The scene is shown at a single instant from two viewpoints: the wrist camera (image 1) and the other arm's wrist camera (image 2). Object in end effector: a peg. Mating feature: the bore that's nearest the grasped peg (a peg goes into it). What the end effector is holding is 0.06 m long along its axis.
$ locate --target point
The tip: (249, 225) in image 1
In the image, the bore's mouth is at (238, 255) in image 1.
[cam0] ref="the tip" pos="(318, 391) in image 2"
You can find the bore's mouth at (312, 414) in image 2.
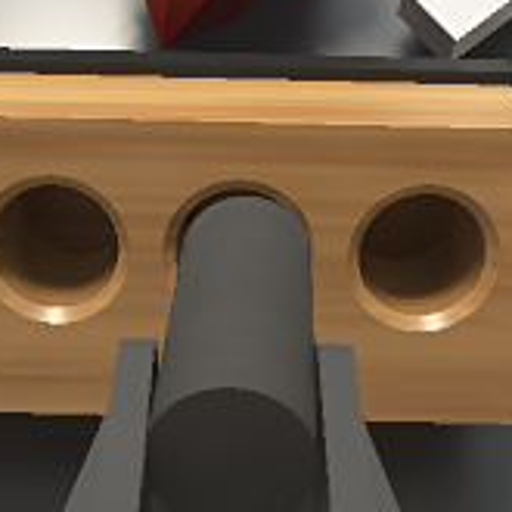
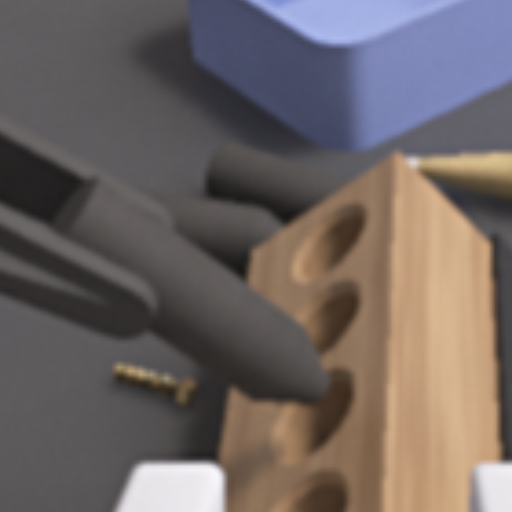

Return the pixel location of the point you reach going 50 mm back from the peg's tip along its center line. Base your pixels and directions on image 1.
(234, 412)

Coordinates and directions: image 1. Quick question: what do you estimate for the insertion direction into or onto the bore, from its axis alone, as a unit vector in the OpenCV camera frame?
[0.00, -0.39, 0.92]

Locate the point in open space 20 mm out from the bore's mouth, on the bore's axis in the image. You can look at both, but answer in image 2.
(243, 358)

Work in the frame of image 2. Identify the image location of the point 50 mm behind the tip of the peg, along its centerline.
(111, 246)

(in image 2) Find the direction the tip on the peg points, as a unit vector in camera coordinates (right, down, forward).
[0.74, 0.55, 0.39]

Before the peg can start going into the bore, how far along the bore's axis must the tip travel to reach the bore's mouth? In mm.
5.1 mm

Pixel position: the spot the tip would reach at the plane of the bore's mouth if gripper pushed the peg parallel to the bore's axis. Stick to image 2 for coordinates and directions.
(335, 405)

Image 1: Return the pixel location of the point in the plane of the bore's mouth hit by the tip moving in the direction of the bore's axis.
(248, 215)

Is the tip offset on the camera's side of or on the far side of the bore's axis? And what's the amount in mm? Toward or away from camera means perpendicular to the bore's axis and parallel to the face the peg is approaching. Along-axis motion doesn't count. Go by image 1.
Camera's side, 6.1 mm

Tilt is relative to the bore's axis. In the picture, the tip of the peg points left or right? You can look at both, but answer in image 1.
right

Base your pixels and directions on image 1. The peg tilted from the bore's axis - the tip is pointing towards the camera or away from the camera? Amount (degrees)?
Towards, 7.0°

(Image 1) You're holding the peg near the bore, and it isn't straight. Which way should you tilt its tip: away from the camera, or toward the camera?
away

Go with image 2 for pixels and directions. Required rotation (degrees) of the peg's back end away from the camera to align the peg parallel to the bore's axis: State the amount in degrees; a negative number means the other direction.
-6.1

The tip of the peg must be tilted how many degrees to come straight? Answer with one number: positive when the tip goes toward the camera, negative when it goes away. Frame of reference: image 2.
-6.1°

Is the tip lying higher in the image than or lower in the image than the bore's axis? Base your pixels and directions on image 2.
Higher

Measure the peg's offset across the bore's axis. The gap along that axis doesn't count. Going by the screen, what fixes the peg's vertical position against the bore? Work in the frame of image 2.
Bring it lower
